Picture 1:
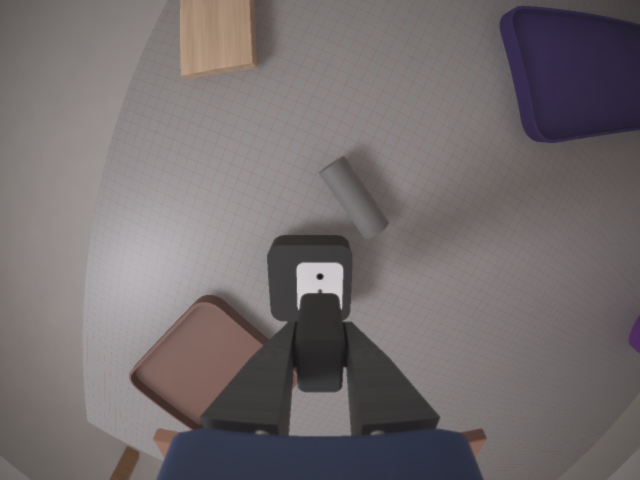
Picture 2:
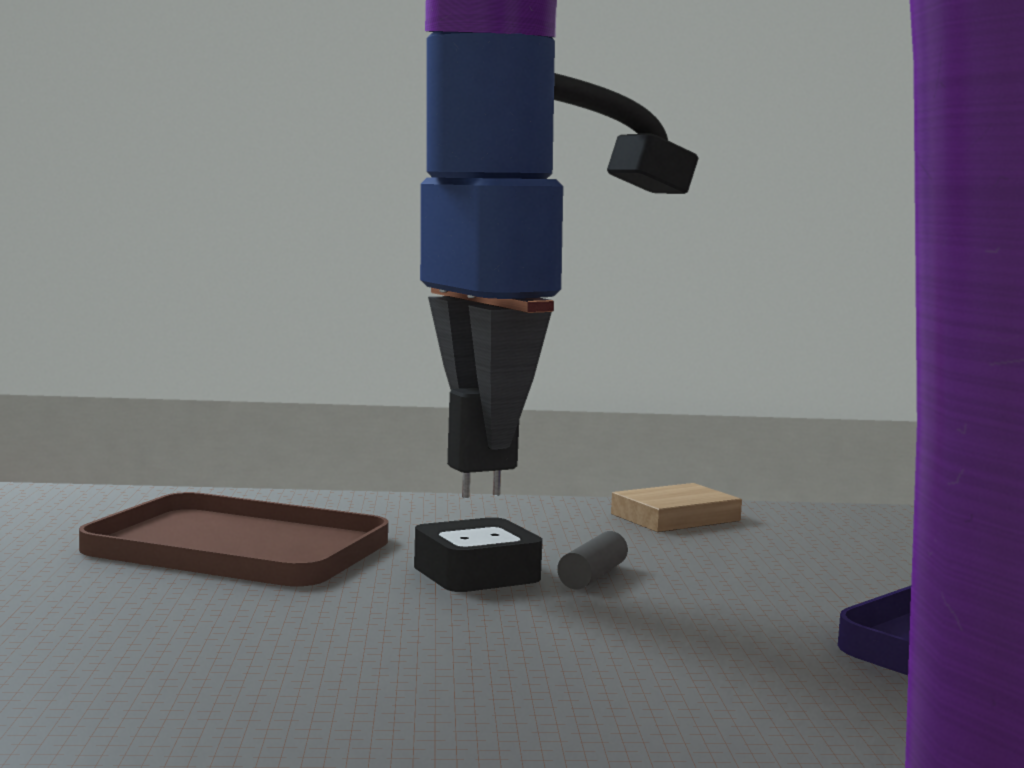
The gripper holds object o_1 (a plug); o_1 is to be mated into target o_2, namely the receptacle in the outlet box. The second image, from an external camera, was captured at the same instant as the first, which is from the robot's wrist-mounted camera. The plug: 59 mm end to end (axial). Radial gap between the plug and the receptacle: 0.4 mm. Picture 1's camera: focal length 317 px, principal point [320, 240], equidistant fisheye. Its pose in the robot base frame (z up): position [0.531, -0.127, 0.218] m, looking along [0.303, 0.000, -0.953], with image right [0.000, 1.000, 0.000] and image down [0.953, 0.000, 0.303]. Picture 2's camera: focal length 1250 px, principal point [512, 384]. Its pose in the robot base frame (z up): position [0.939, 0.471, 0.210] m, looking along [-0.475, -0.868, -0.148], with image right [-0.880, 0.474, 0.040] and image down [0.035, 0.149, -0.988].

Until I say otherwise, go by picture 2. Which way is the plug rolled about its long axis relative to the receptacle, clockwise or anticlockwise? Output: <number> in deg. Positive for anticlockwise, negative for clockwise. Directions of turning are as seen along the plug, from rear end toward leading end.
0

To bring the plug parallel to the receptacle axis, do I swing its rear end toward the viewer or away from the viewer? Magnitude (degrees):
0 degrees
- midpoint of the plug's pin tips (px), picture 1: [320, 305]
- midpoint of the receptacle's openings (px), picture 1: [320, 289]
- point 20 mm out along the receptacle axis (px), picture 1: [320, 303]
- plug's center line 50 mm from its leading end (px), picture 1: [319, 355]
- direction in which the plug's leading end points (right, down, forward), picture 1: [0.00, -0.30, 0.95]
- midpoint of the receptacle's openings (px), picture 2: [479, 536]
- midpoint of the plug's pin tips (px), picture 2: [481, 496]
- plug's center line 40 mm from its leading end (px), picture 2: [483, 425]
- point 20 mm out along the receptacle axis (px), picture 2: [481, 501]
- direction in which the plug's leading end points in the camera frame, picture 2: [-0.04, 0.99, 0.15]
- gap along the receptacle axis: 22.8 mm
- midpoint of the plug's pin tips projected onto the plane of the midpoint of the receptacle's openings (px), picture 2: [479, 536]
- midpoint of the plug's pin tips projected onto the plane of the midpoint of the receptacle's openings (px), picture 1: [320, 289]

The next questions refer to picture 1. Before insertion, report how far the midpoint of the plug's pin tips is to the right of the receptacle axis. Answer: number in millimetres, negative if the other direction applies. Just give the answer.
0.0
